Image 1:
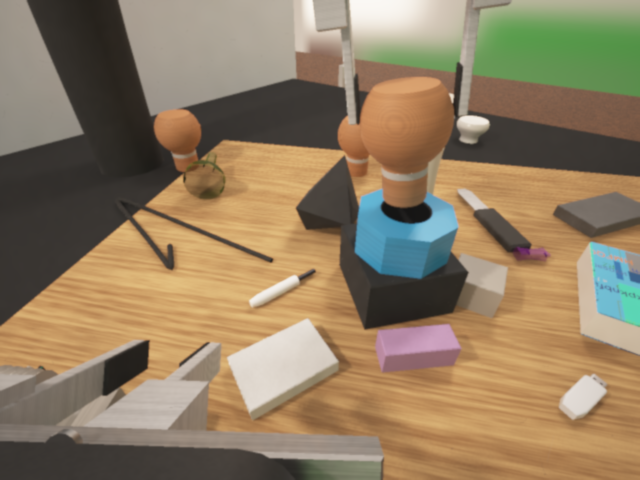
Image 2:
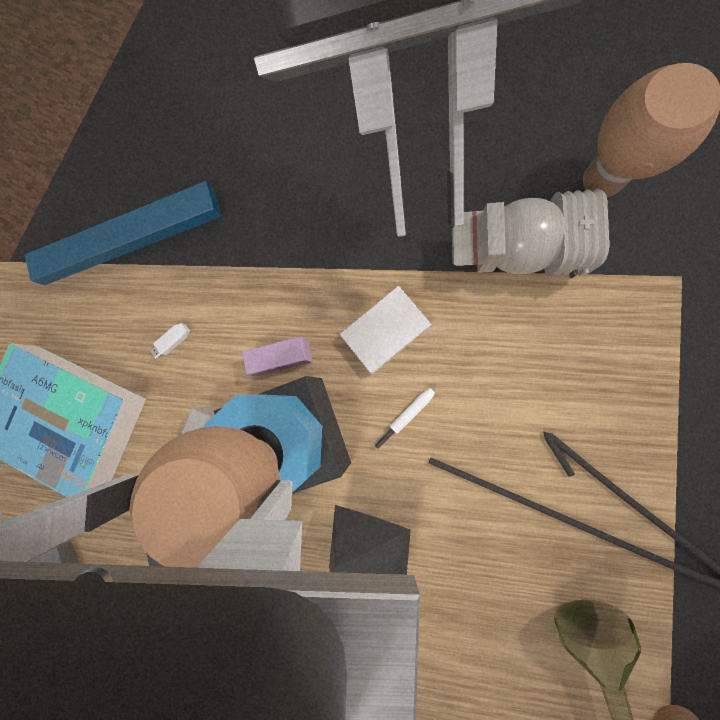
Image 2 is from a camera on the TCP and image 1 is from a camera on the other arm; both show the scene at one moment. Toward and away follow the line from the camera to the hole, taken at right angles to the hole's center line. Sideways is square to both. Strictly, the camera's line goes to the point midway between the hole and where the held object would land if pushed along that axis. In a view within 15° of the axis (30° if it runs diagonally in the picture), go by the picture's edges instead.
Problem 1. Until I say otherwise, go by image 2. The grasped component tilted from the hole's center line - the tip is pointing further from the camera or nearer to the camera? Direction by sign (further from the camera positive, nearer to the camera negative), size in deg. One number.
7
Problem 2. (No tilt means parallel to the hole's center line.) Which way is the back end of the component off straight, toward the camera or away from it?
Toward the camera, by 7°.
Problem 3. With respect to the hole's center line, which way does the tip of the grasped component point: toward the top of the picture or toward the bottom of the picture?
Up
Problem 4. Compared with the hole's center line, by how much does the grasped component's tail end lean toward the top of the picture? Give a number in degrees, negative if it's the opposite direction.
-4
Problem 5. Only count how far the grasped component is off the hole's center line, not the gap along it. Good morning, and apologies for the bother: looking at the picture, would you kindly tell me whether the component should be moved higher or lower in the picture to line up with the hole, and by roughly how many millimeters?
Higher, by 4 mm
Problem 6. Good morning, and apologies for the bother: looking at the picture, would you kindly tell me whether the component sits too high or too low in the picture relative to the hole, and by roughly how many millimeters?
Too low, by 4 mm
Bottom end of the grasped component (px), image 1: (404, 196)
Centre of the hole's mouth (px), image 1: (406, 209)
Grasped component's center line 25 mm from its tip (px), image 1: (404, 160)
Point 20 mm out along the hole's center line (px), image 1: (411, 181)
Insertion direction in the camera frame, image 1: [-0.01, 0.79, 0.61]
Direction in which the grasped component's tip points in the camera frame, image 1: [0.13, 0.80, 0.59]
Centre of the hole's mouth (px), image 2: (254, 455)
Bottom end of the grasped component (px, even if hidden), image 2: (251, 464)
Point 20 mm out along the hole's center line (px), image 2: (235, 463)
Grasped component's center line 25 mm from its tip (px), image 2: (234, 477)
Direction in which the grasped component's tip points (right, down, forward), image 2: [-0.01, 0.05, 1.00]
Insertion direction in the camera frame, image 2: [0.13, 0.05, 0.99]
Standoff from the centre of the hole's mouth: 7 mm
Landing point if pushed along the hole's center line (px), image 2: (257, 461)
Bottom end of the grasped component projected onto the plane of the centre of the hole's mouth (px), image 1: (402, 206)
